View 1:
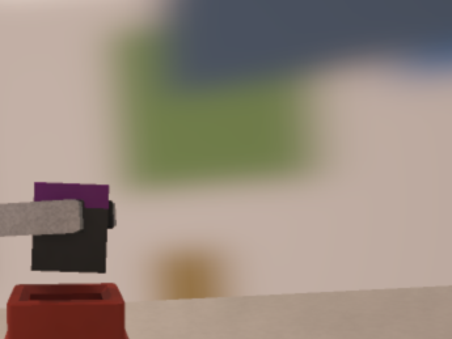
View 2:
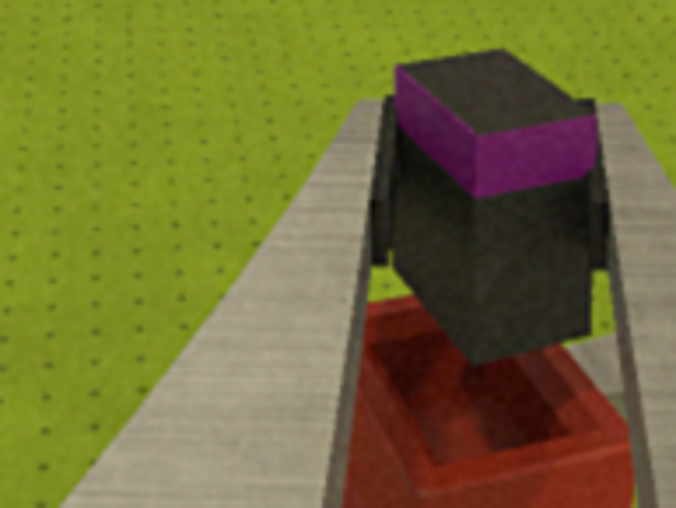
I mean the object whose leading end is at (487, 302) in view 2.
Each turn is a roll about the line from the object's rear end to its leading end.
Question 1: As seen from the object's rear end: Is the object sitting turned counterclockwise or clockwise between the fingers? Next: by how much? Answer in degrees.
27° counterclockwise
